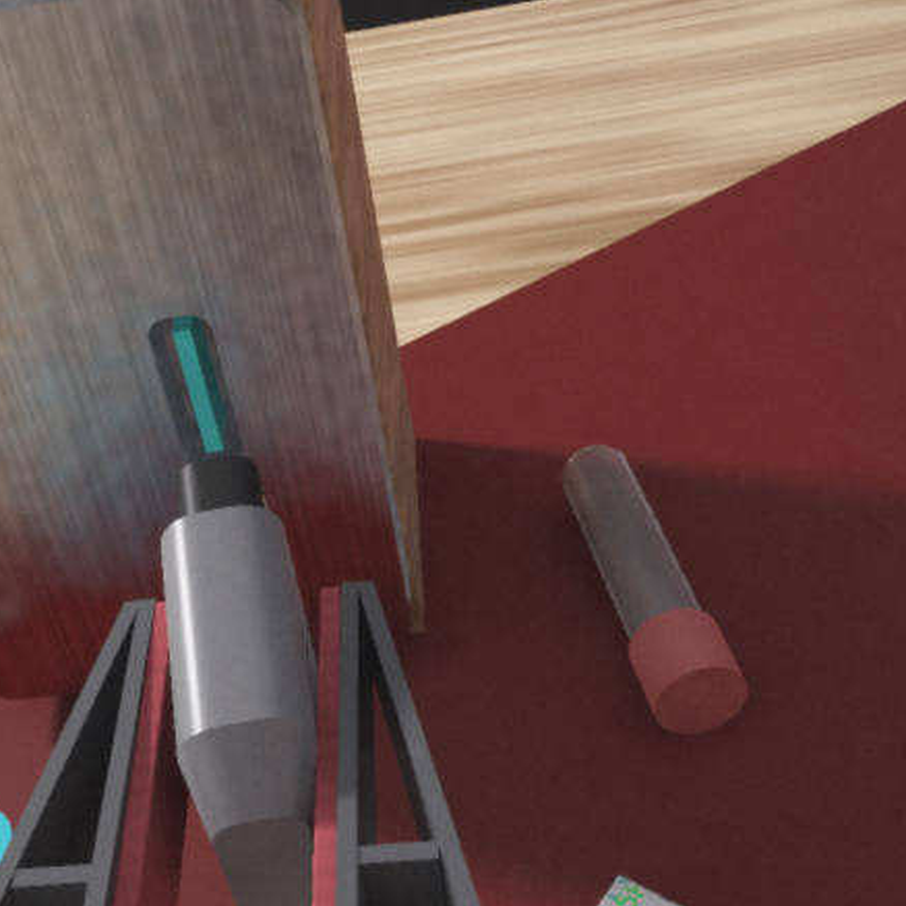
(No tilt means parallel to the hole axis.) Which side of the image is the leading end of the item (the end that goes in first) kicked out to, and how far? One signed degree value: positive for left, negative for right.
10°
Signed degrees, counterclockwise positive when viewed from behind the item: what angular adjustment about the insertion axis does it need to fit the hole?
+2
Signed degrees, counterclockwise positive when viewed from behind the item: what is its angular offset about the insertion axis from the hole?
-2
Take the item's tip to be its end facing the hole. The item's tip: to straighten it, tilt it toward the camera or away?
Away, by 8°.
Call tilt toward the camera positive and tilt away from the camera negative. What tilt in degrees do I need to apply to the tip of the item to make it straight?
-8°
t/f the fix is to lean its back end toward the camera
true
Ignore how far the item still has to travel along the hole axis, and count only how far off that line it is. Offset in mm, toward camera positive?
19 mm
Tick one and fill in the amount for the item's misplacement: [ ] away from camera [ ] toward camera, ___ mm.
Toward camera, 19 mm
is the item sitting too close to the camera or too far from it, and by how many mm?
too close to the camera, 19 mm
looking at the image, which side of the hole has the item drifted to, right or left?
right
